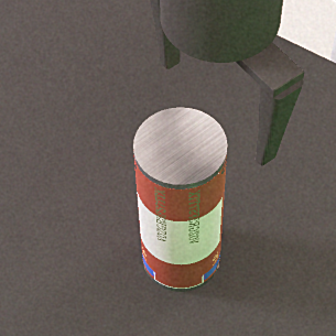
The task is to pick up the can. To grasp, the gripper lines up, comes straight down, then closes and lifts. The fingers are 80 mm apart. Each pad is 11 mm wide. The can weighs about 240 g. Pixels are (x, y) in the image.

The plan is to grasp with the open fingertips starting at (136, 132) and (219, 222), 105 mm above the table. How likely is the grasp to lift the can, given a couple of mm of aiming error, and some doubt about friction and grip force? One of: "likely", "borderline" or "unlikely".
likely
